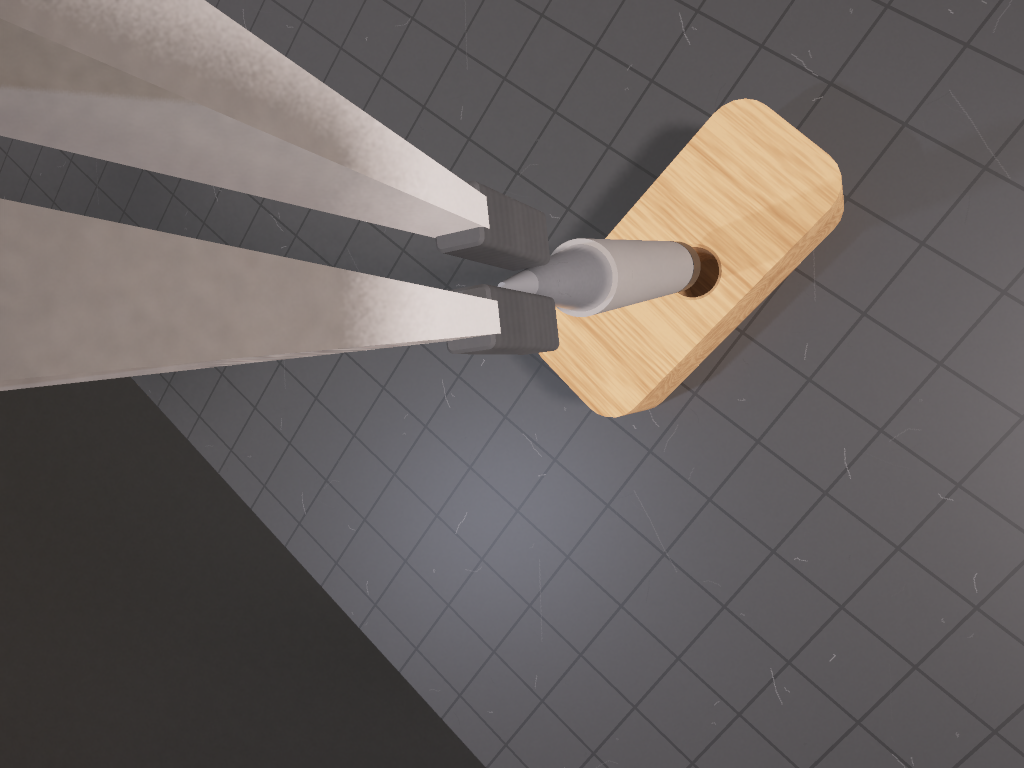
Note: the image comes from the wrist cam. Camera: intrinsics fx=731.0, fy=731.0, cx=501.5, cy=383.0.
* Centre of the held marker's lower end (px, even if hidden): (675, 267)
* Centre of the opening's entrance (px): (692, 271)
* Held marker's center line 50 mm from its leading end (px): (633, 271)
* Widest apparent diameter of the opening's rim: 52 px
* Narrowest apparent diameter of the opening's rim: 49 px
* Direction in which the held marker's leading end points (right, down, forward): [0.42, -0.17, 0.89]
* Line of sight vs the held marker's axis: 12°
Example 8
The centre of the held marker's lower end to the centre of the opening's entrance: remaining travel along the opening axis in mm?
Unclear when looking along the axis: roughly 0 to 27 mm. A look from the side would help.
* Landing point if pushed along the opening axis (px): (687, 272)
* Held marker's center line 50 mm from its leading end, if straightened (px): (631, 244)
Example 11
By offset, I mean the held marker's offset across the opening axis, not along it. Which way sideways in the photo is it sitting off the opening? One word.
left
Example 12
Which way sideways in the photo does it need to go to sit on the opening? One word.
right
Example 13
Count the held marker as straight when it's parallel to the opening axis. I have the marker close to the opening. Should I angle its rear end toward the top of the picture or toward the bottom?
Top
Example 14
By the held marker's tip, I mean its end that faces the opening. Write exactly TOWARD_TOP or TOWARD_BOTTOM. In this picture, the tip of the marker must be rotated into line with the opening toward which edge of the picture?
TOWARD_BOTTOM
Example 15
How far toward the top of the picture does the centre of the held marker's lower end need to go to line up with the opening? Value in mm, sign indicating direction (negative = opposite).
0.2
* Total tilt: 8°
